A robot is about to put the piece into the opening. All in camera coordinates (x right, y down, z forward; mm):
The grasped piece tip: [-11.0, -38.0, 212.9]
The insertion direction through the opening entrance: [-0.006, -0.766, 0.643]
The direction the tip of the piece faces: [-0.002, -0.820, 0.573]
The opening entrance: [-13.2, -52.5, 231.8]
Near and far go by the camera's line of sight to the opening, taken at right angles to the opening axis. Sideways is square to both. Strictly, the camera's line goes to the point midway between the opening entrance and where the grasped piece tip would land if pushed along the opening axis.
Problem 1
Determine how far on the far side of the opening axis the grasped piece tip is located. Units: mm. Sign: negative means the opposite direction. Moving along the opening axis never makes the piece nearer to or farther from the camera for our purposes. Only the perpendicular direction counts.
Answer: -5.3
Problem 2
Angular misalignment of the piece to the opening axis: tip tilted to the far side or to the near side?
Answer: Near side
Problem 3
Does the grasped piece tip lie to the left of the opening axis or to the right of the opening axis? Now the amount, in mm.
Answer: 1.6 mm right
